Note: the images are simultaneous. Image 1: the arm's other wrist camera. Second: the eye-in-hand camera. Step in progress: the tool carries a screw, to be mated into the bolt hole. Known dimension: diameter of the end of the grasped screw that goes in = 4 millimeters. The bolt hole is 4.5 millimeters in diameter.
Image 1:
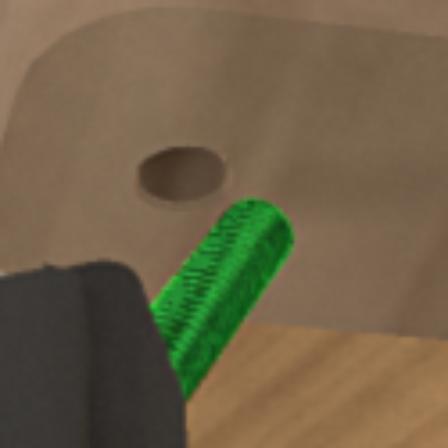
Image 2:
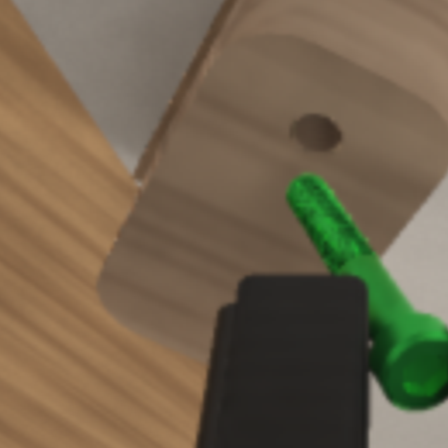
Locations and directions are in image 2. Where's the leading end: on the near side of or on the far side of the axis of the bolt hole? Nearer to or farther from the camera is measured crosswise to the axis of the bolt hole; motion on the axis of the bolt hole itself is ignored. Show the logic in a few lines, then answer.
Image 2: leading end at [306, 192], bolt hole at [316, 135]
Image 1: leading end at [258, 231], bolt hole at [183, 179]
Let g be the gap along the axis, d the offset away from image 2's camera, and s the offset to the right in image 2
s ≈ 0.7 mm
In image 2 it looks 5.3 mm out along the axis: 0.68 g + 0.73 d = 5.3
In image 1 it looks 3.5 mm across the axis (right is positive): 0.99 d + 0.1 s = 3.5
Solving: g = 4.1 mm, d = 3.5 mm
So: Far side
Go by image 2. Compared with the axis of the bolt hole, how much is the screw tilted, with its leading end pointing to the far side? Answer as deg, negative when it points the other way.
28
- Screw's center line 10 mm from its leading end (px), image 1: [185, 330]
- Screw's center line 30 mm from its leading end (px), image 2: [413, 355]
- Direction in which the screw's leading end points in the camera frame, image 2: [-0.33, -0.31, 0.89]
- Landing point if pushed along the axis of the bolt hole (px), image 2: [315, 163]
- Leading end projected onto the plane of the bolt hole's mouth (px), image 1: [251, 168]
